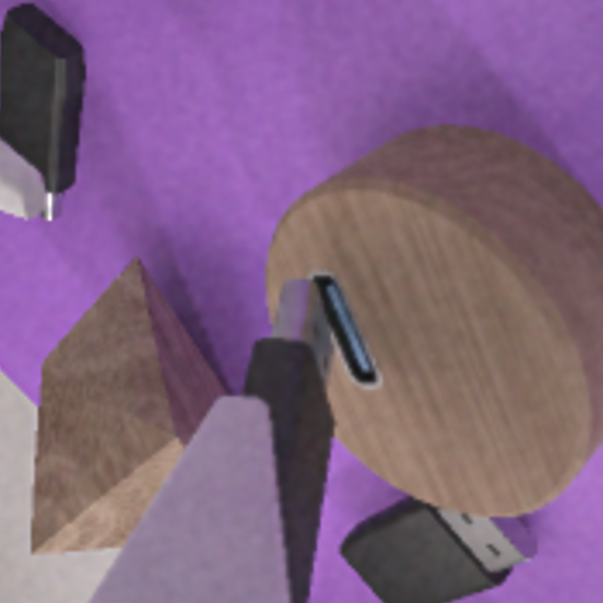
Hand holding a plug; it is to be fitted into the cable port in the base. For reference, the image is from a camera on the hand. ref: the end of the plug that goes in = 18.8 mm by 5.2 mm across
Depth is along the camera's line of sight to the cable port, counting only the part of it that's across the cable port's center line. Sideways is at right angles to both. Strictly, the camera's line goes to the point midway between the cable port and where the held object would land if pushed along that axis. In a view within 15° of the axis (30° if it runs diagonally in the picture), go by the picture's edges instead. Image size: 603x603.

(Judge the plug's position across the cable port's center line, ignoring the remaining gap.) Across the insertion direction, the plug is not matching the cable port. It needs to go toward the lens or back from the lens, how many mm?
Back from the lens, 2.2 mm.
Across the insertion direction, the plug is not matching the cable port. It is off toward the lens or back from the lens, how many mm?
Toward the lens, 2.2 mm.
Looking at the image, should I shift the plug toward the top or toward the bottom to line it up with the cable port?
Shift it toward the bottom of the image.
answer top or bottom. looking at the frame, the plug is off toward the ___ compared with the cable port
top
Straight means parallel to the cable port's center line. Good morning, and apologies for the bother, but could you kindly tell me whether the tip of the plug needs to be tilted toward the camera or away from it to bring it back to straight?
Toward
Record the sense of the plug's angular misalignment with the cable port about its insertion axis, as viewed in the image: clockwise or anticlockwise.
clockwise
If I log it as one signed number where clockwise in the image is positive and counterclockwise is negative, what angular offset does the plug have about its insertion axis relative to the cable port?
27°
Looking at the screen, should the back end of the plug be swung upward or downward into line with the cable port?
upward
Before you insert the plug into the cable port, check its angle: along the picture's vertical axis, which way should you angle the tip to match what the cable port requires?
Down
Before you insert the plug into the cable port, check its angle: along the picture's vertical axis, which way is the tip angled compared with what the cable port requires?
Up
